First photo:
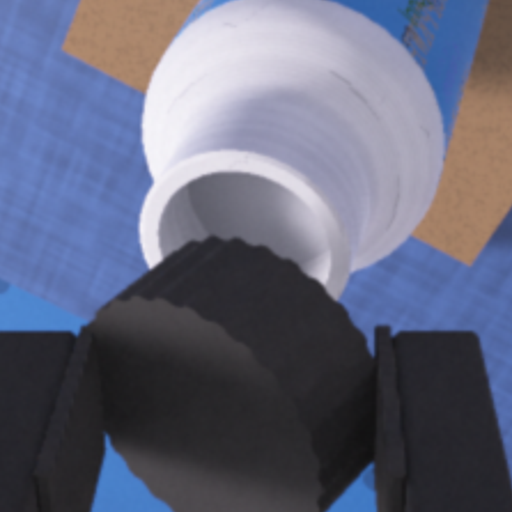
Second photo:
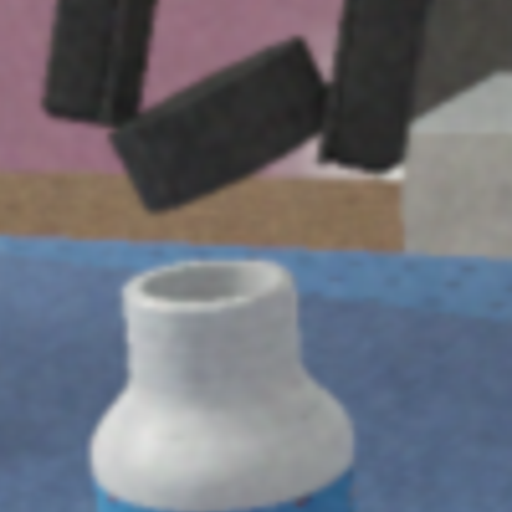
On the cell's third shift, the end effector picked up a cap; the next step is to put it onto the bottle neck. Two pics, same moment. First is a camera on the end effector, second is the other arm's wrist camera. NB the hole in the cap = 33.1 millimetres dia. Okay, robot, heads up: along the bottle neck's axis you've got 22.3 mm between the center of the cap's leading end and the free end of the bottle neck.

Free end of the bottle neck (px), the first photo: (243, 249)
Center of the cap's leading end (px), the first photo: (266, 363)
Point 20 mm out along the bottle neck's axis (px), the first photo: (206, 329)
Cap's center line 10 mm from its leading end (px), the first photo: (220, 405)
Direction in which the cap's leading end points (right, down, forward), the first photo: [0.56, -0.53, 0.63]
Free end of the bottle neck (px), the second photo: (209, 281)
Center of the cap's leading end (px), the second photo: (243, 162)
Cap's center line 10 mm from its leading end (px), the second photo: (217, 111)
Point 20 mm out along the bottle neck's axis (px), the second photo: (200, 173)
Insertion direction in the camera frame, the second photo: [0.08, 0.96, 0.26]
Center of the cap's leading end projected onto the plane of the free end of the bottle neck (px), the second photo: (252, 285)
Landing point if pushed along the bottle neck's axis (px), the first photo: (302, 270)

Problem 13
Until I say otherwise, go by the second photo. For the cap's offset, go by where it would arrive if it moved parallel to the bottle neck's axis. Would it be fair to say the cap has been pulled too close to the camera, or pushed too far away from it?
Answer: pulled

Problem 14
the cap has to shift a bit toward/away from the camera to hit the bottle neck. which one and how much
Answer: away, 4.6 mm

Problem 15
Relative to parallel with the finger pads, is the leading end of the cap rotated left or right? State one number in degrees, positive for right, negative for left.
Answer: 34

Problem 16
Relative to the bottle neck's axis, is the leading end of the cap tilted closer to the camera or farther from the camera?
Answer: Closer

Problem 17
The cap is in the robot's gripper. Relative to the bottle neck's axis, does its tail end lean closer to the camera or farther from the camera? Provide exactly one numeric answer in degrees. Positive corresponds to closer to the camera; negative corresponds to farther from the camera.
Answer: -3

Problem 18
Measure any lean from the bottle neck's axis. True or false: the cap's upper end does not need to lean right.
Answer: false

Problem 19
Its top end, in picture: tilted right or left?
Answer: left

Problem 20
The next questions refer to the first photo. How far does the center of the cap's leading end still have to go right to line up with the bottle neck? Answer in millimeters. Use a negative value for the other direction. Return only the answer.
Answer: -9.0

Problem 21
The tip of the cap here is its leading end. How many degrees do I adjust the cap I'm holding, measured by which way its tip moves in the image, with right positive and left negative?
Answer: -20°

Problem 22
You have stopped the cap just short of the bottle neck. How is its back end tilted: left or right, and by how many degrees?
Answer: Left, 20°
